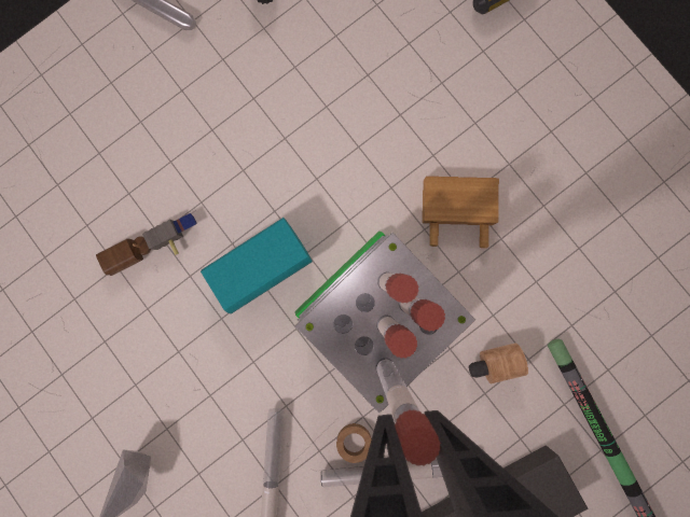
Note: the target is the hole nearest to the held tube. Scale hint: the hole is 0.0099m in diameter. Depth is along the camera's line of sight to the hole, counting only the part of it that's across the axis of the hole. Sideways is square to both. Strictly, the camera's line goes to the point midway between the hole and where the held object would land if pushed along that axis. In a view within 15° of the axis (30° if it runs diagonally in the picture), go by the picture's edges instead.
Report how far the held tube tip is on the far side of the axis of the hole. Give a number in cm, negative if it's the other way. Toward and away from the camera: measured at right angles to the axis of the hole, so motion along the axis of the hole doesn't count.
-0.22
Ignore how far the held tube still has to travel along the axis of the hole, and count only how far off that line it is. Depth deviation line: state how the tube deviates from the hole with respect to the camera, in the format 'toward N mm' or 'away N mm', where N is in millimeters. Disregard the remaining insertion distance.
toward 2.2 mm
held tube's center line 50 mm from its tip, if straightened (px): (404, 402)
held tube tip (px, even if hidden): (385, 368)
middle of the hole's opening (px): (385, 367)
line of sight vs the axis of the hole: 16.4°
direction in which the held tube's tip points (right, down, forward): [-0.02, -0.02, 1.00]
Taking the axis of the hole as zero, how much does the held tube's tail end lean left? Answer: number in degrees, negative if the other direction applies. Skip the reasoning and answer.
1.3
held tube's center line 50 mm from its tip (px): (401, 402)
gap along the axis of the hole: 0.90 cm
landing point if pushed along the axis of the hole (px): (383, 363)
